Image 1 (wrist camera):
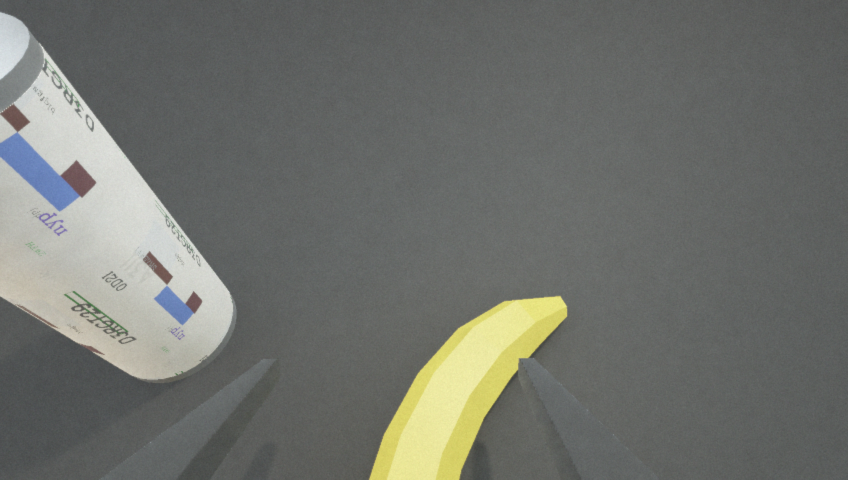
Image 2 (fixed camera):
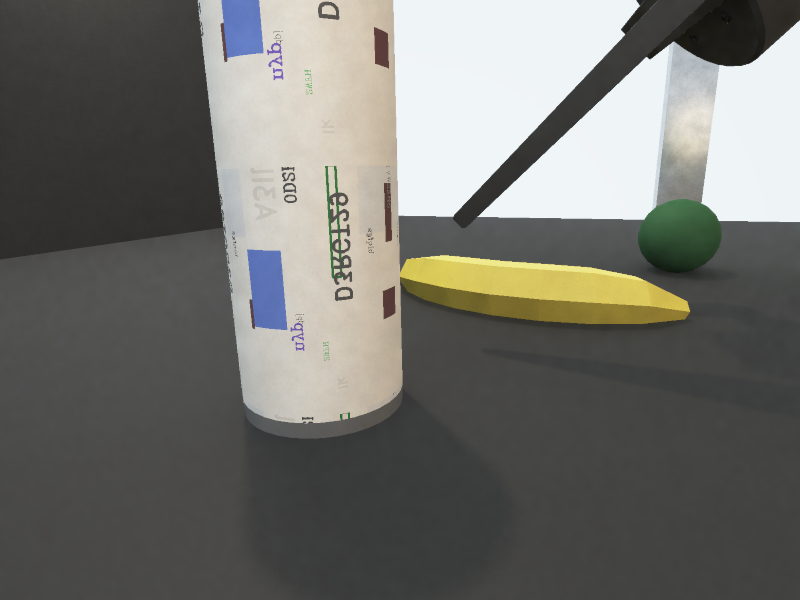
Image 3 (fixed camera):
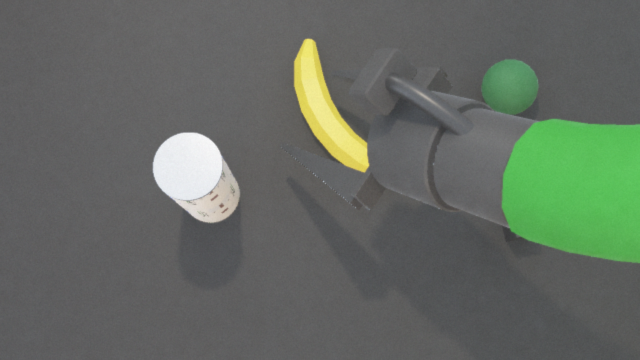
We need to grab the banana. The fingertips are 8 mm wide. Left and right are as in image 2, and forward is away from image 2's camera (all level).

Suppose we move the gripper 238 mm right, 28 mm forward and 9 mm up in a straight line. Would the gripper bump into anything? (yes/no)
no
